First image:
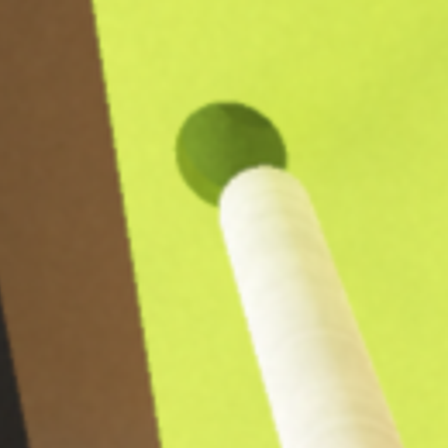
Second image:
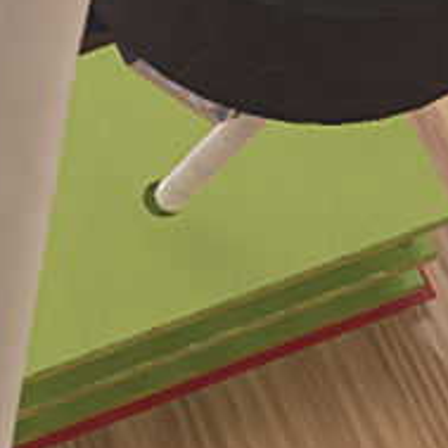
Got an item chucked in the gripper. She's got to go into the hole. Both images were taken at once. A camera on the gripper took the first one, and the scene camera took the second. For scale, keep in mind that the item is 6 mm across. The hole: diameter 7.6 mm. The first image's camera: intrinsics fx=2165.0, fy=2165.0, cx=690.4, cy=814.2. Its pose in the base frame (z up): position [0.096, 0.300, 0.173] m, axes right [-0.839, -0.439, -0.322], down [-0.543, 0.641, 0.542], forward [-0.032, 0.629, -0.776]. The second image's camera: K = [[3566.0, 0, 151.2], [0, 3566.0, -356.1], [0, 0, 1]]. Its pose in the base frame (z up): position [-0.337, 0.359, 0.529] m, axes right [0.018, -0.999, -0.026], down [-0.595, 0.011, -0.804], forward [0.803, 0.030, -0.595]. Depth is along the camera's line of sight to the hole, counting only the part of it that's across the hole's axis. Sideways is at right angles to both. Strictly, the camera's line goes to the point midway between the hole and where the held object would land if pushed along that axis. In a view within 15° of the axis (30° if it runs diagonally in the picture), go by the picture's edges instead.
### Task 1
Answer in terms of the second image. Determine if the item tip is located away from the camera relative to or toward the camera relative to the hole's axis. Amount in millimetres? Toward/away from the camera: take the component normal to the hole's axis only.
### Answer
Toward, 2.9 mm

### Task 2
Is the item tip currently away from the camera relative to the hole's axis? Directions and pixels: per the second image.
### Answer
No

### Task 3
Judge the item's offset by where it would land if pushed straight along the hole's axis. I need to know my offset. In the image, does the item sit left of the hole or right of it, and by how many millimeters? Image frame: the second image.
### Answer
Right of it, 1.4 mm

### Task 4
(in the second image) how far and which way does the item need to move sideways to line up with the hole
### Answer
1.4 mm left

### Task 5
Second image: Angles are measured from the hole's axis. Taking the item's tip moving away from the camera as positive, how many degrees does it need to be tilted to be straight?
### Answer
-8.8°

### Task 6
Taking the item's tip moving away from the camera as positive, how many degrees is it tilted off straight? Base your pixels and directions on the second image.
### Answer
8.8°

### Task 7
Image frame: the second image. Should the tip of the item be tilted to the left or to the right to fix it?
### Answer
The tip should be tilted to the right.

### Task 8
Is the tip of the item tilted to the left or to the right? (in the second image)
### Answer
The tip is tilted to the left.

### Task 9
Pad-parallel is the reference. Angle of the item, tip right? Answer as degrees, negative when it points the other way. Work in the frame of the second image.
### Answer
0.0

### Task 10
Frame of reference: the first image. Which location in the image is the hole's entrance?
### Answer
(231, 156)

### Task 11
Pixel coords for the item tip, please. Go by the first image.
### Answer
(266, 212)

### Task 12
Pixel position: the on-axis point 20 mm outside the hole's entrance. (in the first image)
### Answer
(194, 264)

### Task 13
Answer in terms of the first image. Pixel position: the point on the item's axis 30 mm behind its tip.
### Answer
(326, 398)

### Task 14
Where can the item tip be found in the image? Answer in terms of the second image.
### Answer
(171, 196)

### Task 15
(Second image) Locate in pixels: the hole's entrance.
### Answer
(162, 198)

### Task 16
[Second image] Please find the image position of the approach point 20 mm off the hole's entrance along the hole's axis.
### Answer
(178, 153)

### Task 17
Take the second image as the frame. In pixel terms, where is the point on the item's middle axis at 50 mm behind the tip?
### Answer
(237, 129)

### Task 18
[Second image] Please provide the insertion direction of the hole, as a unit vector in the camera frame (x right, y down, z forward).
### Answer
[-0.14, 0.55, 0.83]

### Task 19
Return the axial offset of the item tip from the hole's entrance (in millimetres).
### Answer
8.4 mm

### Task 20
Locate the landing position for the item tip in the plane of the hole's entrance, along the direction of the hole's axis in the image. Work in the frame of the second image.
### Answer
(164, 214)

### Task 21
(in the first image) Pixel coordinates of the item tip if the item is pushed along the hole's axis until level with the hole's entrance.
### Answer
(278, 170)
